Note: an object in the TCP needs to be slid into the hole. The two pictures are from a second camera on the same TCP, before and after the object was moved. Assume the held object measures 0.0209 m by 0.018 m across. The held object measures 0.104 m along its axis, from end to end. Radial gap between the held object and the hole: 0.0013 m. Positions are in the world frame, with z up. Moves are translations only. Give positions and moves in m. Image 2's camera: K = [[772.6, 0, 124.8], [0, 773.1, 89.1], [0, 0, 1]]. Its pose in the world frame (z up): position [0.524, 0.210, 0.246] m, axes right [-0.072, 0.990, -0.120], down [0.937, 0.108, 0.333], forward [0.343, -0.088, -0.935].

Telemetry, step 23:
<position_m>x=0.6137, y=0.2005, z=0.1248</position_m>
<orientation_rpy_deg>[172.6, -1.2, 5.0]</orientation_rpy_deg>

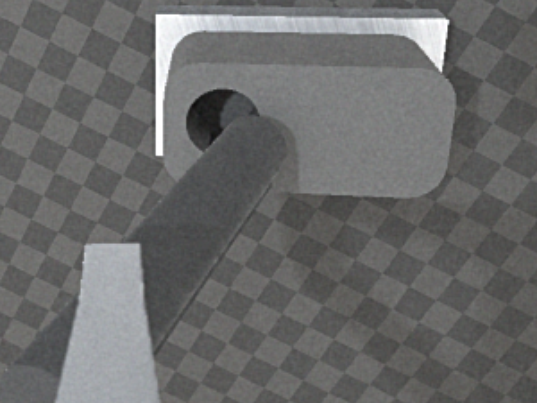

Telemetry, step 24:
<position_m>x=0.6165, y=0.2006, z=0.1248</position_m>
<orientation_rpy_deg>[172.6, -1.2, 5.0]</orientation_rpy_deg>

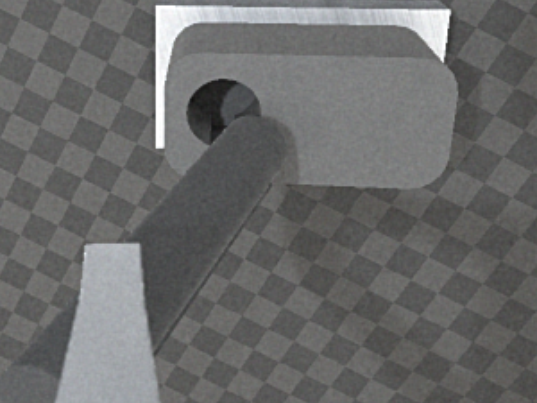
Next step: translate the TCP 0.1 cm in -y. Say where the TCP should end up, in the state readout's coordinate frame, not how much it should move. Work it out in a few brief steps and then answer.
Now at x=0.6165, y=0.2006, z=0.1248
Move by x=0.0000, y=-0.0010, z=0.0000
x: 0.6165 + 0.0000 = 0.6165
y: 0.2006 - 0.0010 = 0.1996
z: 0.1248 + 0.0000 = 0.1248
=> x=0.6165, y=0.1996, z=0.1248
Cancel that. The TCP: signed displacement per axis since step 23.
x=0.0028, y=0.0001, z=0.0000
